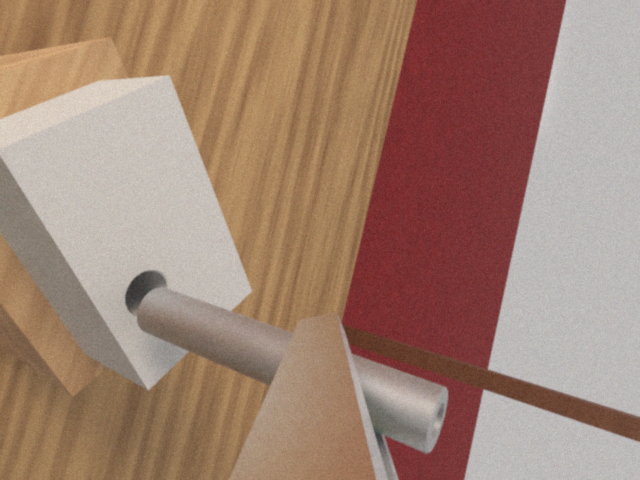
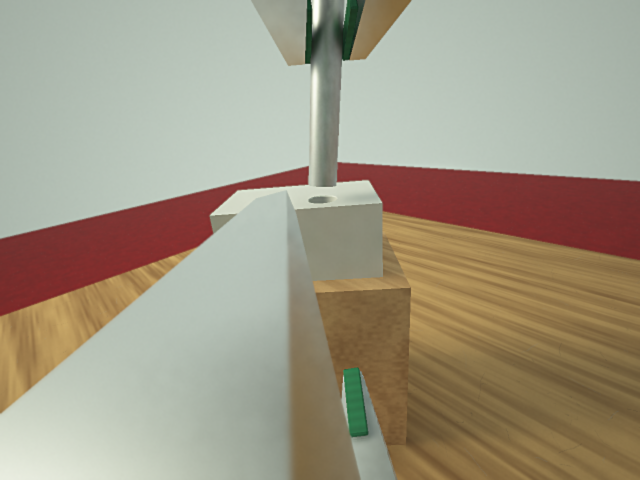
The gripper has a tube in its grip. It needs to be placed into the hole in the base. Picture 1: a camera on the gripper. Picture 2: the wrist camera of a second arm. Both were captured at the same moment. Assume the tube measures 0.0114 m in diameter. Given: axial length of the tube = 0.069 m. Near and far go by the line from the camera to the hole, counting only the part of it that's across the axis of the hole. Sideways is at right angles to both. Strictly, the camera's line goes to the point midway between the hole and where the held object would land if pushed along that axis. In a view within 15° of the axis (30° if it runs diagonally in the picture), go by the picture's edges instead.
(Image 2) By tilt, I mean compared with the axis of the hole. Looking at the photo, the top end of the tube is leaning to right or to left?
right
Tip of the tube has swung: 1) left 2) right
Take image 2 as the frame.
1
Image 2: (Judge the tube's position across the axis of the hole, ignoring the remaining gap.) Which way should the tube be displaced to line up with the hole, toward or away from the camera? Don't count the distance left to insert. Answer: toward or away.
away
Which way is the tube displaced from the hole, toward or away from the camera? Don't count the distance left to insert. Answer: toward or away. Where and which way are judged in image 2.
toward
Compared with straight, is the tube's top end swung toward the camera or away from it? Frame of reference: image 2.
The top end is swung away from the camera.
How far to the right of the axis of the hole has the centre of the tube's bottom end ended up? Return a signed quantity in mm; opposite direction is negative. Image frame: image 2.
0
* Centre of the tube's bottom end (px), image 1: (156, 310)
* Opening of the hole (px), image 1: (148, 294)
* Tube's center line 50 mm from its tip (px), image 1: (338, 381)
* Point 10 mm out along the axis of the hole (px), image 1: (173, 304)
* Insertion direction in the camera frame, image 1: [-0.80, -0.16, 0.57]
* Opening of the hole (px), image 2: (322, 199)
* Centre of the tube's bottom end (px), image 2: (322, 185)
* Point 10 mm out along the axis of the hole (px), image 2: (320, 175)
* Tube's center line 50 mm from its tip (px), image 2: (326, 46)
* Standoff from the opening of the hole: 7 mm
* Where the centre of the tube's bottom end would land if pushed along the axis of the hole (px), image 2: (323, 200)
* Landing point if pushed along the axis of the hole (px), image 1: (140, 303)
